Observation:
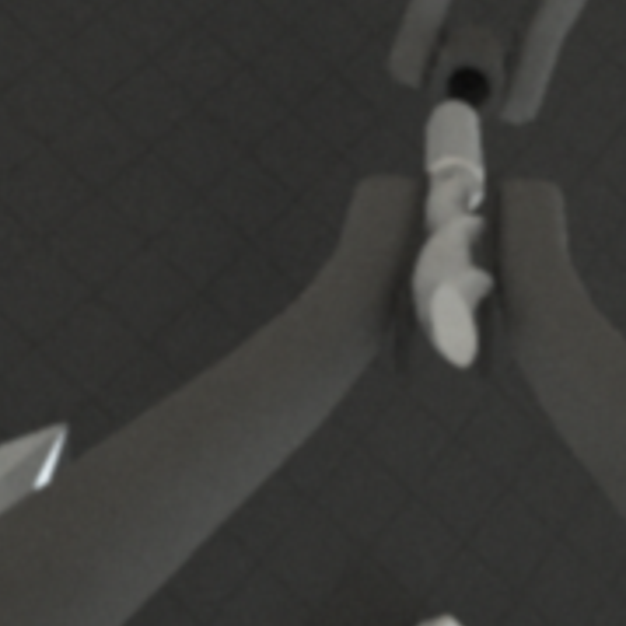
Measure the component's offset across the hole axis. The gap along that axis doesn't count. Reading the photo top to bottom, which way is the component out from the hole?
Toward the bottom
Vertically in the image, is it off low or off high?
Low
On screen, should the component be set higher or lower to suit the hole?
higher
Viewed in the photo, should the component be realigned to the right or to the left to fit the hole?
Right
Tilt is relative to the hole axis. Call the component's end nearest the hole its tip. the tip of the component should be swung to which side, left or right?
right
